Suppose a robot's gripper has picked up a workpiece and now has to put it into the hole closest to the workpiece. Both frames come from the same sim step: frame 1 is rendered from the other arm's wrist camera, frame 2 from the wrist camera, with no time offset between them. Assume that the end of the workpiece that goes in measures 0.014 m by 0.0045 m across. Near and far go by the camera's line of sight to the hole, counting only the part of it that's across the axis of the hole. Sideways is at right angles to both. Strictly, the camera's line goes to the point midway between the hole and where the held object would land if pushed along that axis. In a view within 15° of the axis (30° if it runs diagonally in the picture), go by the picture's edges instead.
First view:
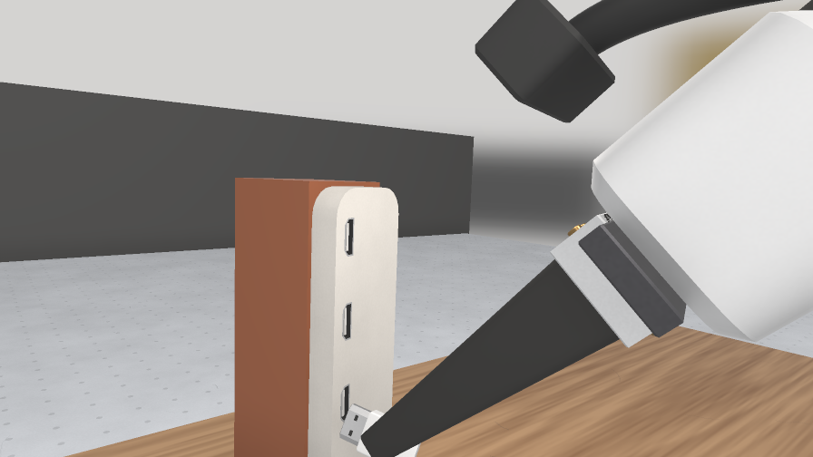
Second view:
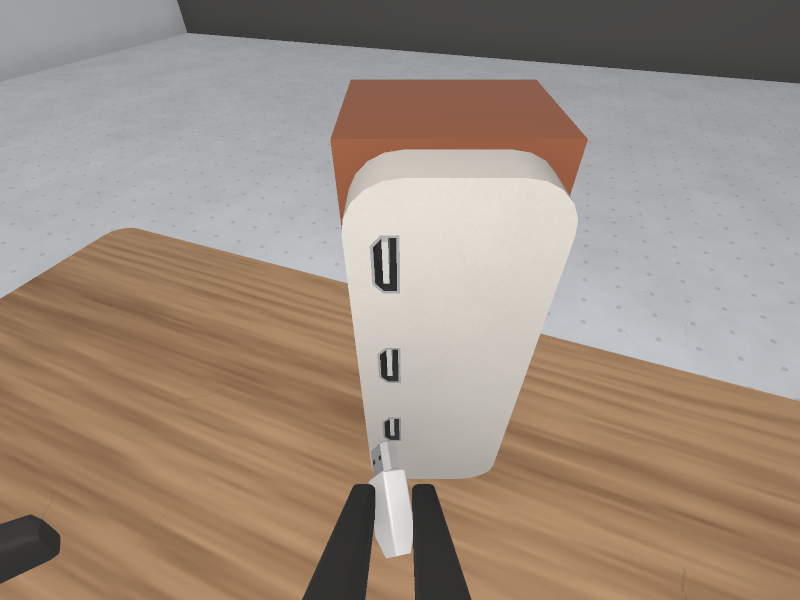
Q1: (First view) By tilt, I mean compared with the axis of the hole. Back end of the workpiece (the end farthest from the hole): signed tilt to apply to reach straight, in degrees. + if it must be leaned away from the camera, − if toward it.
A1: -16°
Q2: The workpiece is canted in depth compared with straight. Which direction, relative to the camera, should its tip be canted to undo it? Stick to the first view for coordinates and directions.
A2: Away from the camera
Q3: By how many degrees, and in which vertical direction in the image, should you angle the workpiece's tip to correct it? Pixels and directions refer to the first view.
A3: 6° down
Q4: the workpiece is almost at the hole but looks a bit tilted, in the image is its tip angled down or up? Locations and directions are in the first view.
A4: its tip is angled up.
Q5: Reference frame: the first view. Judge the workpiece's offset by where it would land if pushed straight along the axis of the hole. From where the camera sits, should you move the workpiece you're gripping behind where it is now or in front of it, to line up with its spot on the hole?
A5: Behind
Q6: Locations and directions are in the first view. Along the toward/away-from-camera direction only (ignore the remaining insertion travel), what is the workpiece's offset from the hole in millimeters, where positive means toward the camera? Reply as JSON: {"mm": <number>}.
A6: {"mm": 0.6}
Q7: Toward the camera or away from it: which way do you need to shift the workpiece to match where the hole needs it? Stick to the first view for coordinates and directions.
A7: Away
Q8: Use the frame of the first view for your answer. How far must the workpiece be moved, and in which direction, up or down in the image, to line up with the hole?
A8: 6.0 mm up
